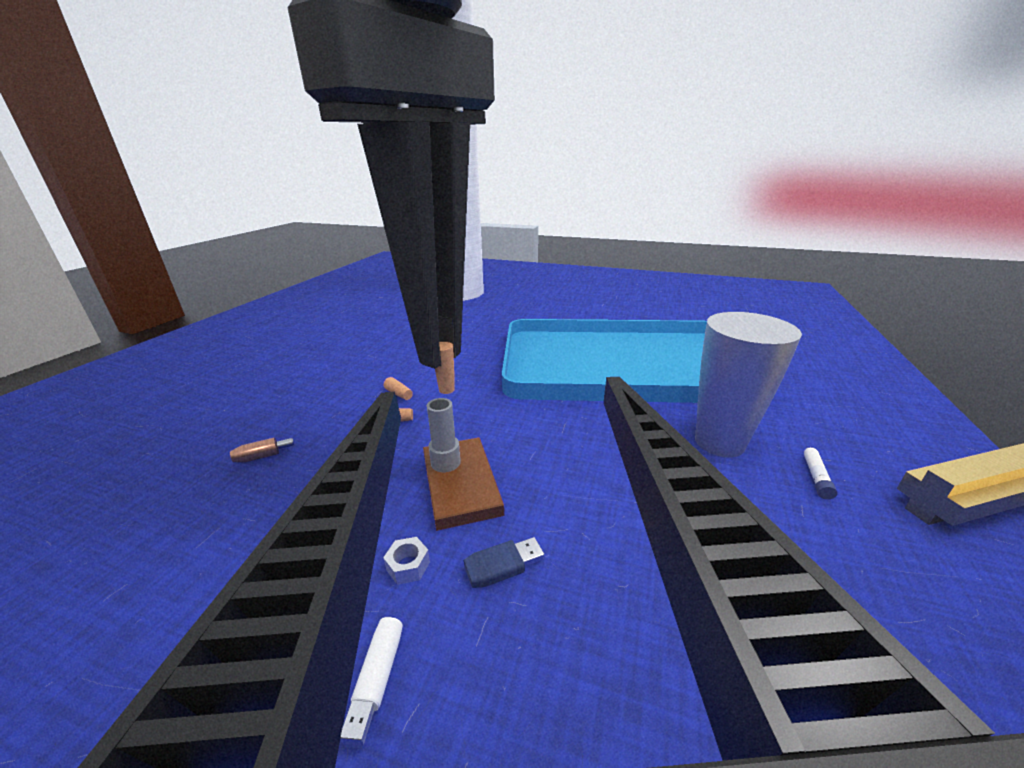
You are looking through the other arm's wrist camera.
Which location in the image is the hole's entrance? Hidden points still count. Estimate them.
(439,404)
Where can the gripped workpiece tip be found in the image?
(446,390)
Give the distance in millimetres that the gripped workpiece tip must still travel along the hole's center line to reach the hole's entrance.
8.5 mm
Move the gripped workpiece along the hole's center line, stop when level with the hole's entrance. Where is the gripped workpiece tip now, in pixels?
(447,402)
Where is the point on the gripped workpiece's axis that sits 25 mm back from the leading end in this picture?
(442,352)
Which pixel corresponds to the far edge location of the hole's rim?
(439,399)
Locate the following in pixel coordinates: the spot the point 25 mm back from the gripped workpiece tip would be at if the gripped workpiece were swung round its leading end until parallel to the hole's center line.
(443,352)
